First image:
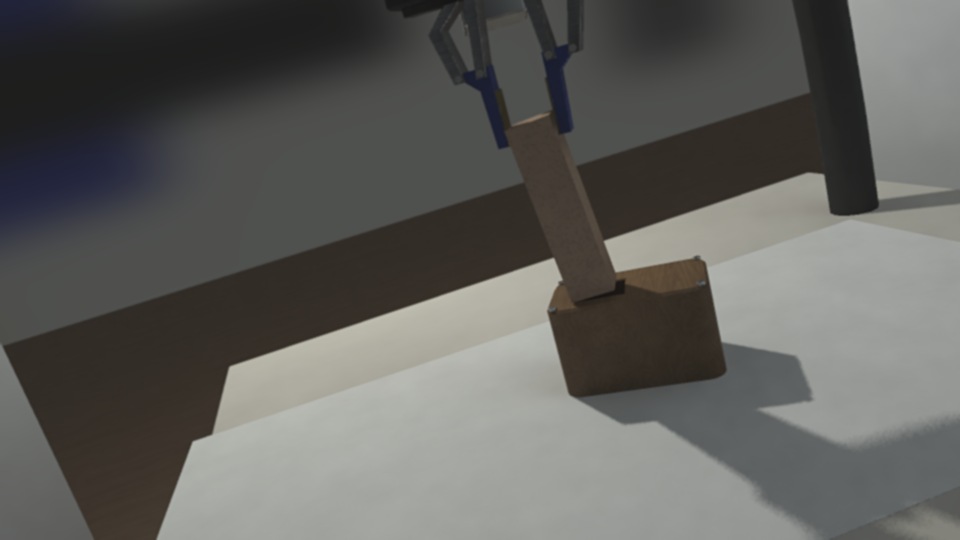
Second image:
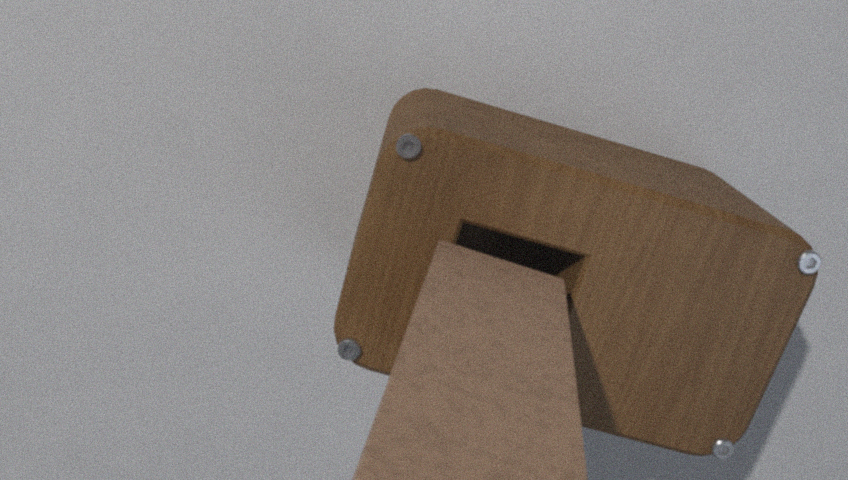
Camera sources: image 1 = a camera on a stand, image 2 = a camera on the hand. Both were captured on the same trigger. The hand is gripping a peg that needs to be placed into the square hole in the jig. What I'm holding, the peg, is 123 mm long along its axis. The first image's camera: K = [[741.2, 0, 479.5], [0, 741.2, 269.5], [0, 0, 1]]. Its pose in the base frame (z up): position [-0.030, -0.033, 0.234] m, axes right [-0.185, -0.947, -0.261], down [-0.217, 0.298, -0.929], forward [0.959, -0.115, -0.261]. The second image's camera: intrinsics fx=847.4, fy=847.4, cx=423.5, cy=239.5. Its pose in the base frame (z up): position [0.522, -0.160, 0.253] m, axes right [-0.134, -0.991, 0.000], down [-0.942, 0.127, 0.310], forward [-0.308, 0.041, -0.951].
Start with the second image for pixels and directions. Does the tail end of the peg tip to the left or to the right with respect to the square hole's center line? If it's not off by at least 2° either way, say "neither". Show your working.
Leading end at (481, 317)
50 mm back along its center line: (466, 418)
If it were straight, that would be at (499, 427)
The difference has a component of 30.6 px to the left
At about 5.54 px/mm, that's 30.6 / 5.54 = 5.5 mm
Its tail end leans asin(5.5 / 50) = 6° that way, so its leading end points to the right
Final answer: Left

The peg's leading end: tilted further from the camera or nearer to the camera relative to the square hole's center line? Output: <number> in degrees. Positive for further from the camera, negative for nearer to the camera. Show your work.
If it were straight, the peg would be seen about 24° from end-on
It's seen about 22° from end-on
Its tail end leans 24 - 22 = 2° nearer to the camera, so its leading end points further from the camera
Final answer: 2

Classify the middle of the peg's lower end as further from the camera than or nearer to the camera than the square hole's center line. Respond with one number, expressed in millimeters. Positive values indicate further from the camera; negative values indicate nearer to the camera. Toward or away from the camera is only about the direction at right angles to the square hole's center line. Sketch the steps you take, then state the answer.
The second image: leading end at (481, 317), square hole at (505, 298)
The first image: leading end at (594, 288), square hole at (602, 289)
Let g be the gap along the axis, d the offset away from the second image's camera, and s the offset to the right in the second image
s ≈ -6.3 mm
In the second image it looks 2.9 mm out along the axis: 0.39 g + 0.92 d + 0.04 s = 2.9
In the first image it looks 1.8 mm out along the axis: 0.95 g - 0.3 d + 0.11 s = 1.8
Solving: g = 3.3 mm, d = 2.0 mm
Final answer: 2.0
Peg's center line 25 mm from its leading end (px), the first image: (581, 255)
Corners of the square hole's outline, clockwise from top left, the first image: (582, 286), (625, 278), (623, 293), (578, 301)
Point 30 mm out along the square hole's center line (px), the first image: (592, 249)
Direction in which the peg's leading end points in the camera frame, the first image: [0.38, 0.90, 0.23]
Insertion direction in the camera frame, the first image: [0.26, 0.93, 0.26]
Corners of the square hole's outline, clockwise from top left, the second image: (463, 223), (586, 258), (544, 370), (425, 338)
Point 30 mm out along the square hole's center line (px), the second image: (518, 353)
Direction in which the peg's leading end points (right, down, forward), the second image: [0.12, -0.28, 0.95]
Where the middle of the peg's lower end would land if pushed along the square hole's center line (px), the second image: (480, 311)
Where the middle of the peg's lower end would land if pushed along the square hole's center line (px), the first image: (595, 293)

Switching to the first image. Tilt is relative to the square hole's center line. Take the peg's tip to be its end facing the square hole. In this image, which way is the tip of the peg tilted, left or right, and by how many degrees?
Right, 7 degrees

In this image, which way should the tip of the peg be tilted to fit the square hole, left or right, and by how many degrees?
Left, 7 degrees

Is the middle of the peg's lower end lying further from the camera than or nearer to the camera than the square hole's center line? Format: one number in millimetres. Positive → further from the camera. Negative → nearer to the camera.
-4.1

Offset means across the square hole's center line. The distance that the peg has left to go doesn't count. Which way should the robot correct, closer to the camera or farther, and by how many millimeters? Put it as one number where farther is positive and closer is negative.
+4.1 mm
